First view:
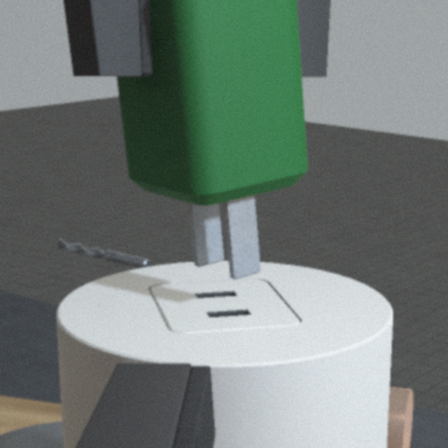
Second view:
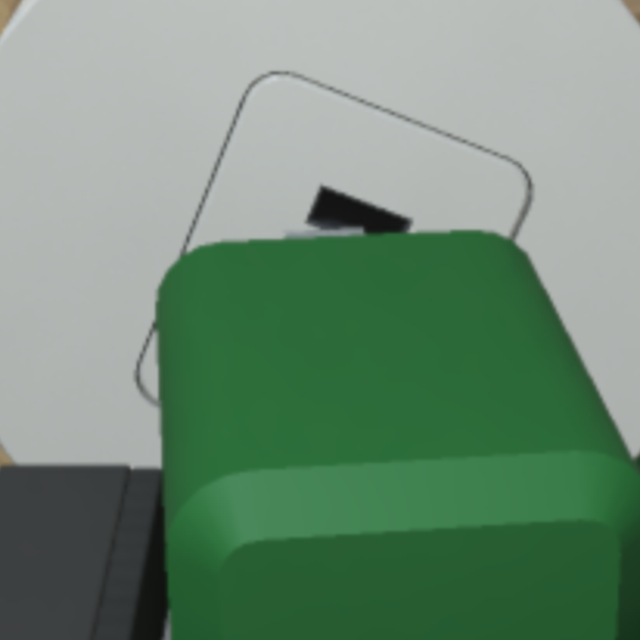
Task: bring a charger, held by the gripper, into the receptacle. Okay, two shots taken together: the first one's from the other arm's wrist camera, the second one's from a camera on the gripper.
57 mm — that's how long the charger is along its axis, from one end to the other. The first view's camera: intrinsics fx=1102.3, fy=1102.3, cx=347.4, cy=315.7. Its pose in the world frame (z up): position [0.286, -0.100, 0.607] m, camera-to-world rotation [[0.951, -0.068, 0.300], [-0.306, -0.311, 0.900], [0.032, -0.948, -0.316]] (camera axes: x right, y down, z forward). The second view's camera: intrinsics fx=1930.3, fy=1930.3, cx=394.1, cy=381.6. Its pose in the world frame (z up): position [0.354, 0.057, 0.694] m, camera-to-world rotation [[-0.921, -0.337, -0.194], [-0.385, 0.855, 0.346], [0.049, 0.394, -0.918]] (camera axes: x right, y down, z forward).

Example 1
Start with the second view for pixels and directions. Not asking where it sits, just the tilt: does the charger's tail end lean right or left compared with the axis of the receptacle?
Right

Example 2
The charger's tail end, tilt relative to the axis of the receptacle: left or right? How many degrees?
4° right

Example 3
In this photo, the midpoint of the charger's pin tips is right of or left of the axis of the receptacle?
Left

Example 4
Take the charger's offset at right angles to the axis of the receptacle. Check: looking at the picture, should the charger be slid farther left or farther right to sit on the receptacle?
Farther right

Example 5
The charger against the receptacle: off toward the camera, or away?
toward the camera

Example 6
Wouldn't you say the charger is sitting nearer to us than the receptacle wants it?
Yes

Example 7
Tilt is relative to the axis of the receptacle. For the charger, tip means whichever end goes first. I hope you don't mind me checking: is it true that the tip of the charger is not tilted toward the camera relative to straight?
No

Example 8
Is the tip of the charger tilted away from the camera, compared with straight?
No

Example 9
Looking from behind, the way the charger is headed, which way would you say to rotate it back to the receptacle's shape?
Clockwise.

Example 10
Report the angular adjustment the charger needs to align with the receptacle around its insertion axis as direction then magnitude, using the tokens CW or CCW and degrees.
CW 23
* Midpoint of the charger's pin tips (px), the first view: (227, 269)
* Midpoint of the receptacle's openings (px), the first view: (222, 303)
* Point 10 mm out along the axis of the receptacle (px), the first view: (222, 256)
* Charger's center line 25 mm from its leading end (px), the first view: (215, 145)
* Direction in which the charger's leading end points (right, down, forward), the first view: [0.05, 0.94, 0.34]
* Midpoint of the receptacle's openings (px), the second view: (331, 286)
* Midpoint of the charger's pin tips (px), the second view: (324, 308)
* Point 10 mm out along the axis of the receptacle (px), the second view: (333, 329)
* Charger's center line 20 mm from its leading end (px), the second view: (350, 415)
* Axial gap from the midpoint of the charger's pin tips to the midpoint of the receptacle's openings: 7.2 mm
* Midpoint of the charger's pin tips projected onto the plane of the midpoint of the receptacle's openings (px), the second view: (323, 278)
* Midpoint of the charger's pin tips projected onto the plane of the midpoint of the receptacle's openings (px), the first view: (227, 304)
